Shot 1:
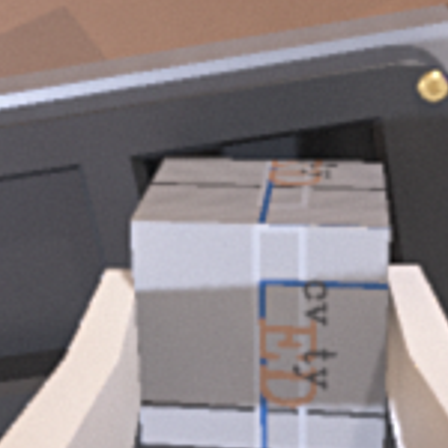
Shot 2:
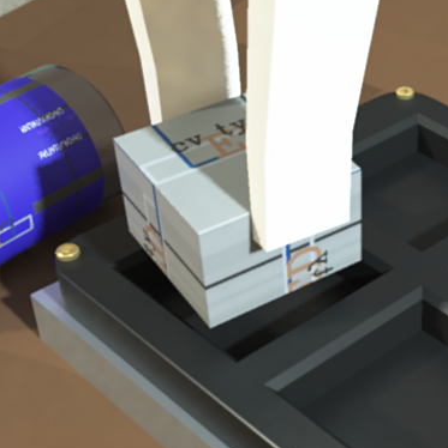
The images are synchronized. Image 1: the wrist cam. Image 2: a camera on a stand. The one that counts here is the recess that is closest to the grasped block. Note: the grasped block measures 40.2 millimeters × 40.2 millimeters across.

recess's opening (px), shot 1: [275, 250]
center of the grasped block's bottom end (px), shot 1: [273, 260]
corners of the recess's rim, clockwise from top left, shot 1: [141, 163], [372, 127], [404, 333], [187, 362]
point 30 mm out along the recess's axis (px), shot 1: [274, 338]
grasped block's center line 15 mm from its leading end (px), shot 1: [266, 300]
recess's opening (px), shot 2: [252, 266]
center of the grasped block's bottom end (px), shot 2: [244, 246]
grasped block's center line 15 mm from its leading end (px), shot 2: [240, 197]
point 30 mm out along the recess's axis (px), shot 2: [244, 164]
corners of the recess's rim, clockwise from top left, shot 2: [120, 265], [265, 193], [383, 267], [237, 354]
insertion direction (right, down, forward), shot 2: [-0.05, 0.80, 0.60]
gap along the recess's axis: 7 mm
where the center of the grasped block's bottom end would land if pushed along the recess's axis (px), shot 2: [246, 270]
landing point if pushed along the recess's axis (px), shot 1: [273, 241]
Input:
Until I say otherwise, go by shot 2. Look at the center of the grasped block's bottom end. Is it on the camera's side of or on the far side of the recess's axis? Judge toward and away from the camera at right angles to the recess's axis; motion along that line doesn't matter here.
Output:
camera's side
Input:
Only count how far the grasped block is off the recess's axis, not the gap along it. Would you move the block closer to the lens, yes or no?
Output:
No
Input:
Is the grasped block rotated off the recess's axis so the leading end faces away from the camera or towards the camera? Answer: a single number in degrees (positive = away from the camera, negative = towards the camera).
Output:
4
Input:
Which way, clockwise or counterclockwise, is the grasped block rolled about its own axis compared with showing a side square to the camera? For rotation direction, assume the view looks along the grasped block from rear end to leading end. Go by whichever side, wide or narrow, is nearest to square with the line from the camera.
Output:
counterclockwise
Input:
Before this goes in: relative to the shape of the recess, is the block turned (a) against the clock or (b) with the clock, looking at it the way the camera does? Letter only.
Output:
b
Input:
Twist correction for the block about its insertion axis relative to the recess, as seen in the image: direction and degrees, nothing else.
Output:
counterclockwise 9°
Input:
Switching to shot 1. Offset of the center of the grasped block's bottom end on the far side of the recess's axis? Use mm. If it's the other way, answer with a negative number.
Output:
-2
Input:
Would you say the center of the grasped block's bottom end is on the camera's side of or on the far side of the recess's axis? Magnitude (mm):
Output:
camera's side, 2 mm
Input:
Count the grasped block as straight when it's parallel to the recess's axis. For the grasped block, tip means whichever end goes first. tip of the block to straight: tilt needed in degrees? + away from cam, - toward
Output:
-2°
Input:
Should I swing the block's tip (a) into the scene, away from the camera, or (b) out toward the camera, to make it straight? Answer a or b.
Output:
b
